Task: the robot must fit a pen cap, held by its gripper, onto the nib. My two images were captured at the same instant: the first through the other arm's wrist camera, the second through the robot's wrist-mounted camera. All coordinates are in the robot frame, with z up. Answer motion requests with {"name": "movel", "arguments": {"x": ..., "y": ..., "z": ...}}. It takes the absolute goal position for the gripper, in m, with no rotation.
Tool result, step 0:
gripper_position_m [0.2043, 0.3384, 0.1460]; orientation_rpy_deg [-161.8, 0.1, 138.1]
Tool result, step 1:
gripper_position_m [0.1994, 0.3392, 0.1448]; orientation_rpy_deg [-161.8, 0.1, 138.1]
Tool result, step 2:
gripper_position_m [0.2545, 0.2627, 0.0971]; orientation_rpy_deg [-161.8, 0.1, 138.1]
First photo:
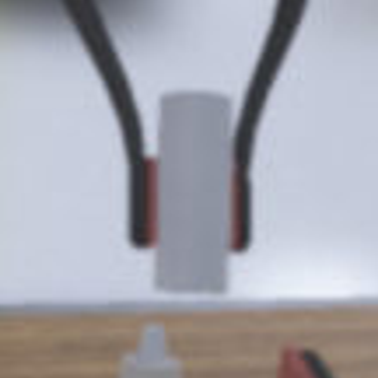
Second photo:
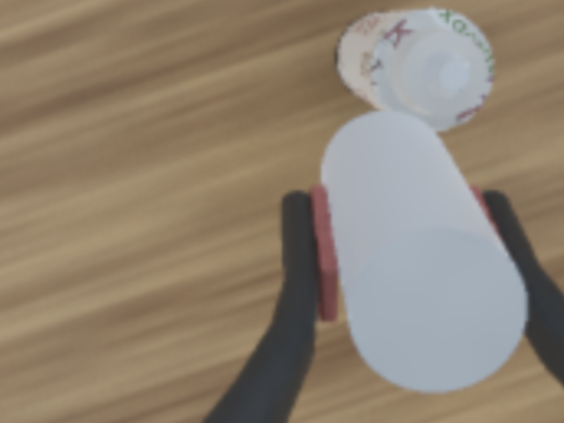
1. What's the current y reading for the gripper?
0.2627
